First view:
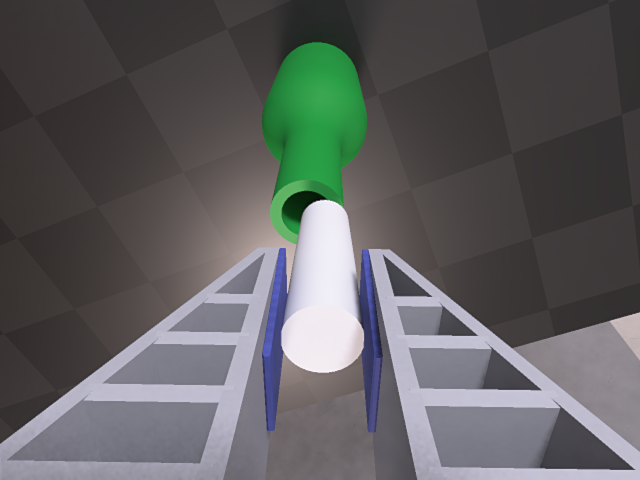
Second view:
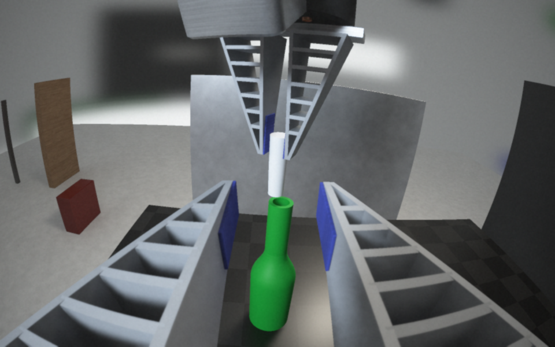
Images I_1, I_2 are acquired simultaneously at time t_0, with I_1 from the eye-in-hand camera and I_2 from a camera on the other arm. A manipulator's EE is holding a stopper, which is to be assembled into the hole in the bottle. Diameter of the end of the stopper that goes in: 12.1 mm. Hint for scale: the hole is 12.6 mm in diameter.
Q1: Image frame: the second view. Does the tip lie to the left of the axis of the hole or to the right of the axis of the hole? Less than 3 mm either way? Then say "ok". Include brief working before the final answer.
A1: Tip at (275, 193), hole at (281, 201)
Gap along the axis ≈ 6.5 mm
Pushed straight in, it lands at (274, 201)
Its miss has a component of 6.3 px to the left
Scale that way ≈ 1.39 px/mm
Offset = 6.3 / 1.39 = 4.5 mm
Answer: left
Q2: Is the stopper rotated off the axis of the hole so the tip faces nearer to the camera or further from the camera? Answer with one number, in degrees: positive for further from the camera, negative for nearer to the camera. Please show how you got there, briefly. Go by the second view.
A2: If it were straight, the stopper would be seen about 63° from end-on
It's seen about 60° from end-on
Its rear end leans 63 - 60 = 3° nearer to the camera, so its tip points further from the camera
Answer: 3
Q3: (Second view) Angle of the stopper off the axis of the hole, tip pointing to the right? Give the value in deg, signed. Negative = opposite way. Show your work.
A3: Tip at (275, 193)
30 mm back along its center line: (278, 153)
If it were straight, that would be at (279, 153)
The difference has a component of 0.7 px to the left
At about 1.51 px/mm, that's 0.7 / 1.51 = 0.5 mm
Its rear end leans asin(0.5 / 30) = 1° that way, so its tip points to the right
Answer: 1
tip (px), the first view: (324, 222)
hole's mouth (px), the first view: (307, 214)
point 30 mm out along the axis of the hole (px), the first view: (301, 286)
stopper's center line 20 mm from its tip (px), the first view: (324, 265)
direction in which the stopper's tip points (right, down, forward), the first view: [0.01, -0.43, 0.90]
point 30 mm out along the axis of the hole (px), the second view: (285, 162)
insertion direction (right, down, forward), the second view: [-0.09, 0.92, 0.37]
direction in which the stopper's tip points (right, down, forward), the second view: [-0.07, 0.90, 0.42]
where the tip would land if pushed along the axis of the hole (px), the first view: (325, 209)
